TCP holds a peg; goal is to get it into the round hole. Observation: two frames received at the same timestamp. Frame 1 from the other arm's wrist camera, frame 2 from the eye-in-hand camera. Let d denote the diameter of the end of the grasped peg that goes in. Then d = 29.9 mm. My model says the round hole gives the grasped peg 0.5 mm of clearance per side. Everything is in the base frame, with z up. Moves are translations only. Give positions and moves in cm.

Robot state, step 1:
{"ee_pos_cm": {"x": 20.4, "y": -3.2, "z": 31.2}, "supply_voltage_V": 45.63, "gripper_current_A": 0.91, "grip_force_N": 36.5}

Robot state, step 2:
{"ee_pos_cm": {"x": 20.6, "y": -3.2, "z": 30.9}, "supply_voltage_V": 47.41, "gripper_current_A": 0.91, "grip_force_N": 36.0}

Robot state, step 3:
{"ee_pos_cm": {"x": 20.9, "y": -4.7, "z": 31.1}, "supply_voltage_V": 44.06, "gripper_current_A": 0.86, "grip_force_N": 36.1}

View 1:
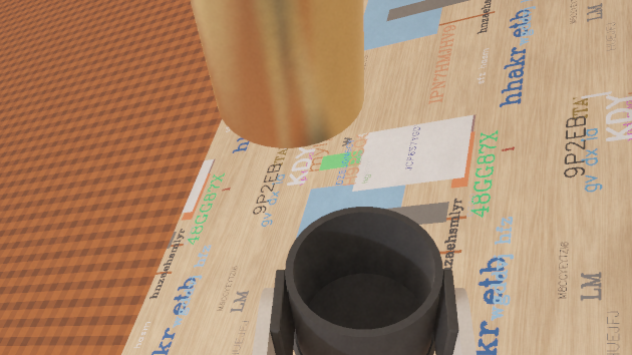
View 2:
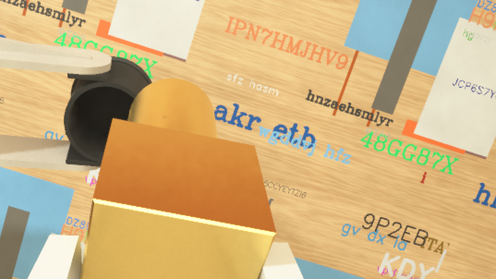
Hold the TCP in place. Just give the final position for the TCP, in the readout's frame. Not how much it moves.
{"x": 20.9, "y": -4.7, "z": 31.1}
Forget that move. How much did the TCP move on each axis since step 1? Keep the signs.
{"x": 0.5, "y": -1.5, "z": -0.1}
